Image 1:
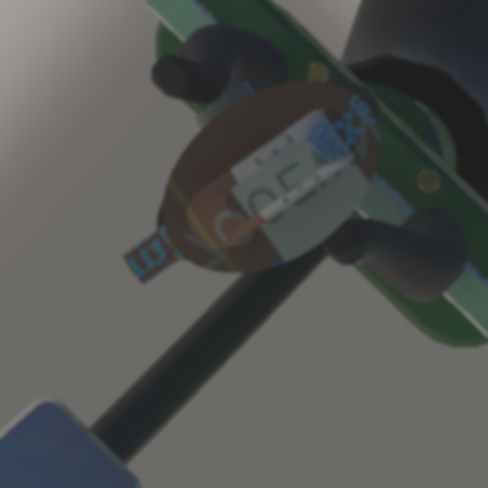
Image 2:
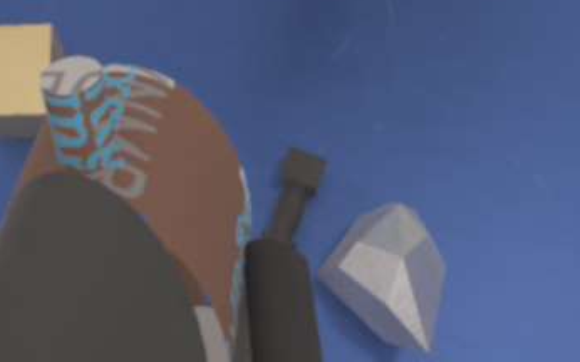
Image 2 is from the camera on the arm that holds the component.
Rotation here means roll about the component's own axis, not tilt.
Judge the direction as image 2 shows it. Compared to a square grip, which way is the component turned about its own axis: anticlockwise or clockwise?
anticlockwise

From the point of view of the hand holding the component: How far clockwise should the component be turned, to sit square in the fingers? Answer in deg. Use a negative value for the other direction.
+11

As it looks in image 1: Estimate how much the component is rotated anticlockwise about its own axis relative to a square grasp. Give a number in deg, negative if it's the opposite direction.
-11

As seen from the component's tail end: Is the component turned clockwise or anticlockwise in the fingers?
anticlockwise
